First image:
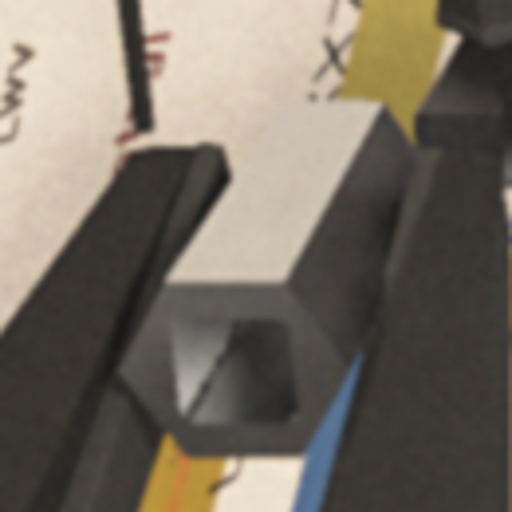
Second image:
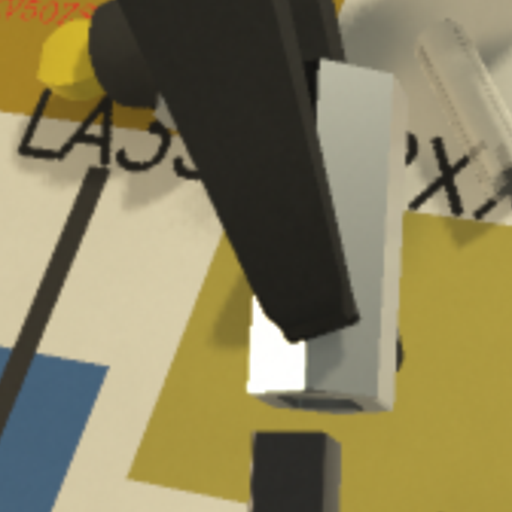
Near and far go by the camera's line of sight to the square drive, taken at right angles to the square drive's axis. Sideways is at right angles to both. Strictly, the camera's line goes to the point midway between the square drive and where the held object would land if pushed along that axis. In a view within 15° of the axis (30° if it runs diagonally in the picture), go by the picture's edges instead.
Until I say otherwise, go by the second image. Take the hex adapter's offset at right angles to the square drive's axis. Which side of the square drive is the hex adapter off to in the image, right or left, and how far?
Right, 2.0 mm
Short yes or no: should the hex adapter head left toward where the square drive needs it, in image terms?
Yes
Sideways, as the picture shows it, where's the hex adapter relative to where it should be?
Too far right
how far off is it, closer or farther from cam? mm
farther, 7.0 mm
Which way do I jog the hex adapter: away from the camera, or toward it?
toward
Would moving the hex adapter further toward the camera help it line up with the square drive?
Yes
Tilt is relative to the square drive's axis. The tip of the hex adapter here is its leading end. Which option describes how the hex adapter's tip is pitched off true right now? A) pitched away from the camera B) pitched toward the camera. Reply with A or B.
A
